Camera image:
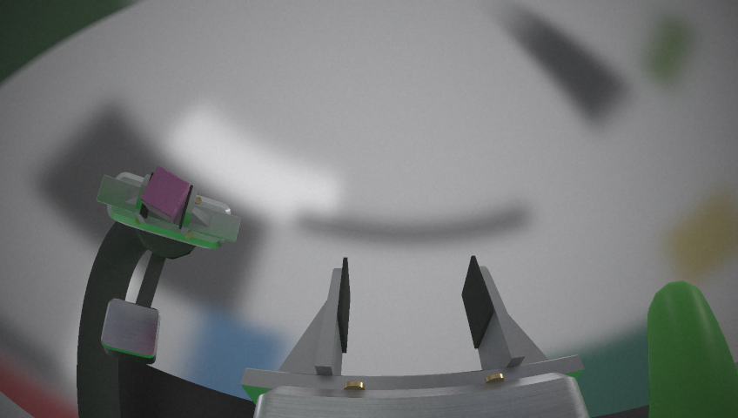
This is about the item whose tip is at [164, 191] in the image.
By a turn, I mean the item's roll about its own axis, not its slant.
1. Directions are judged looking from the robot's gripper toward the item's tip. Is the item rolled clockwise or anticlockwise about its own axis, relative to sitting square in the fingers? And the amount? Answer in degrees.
Anticlockwise, 12 degrees
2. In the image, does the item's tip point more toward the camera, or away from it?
Toward
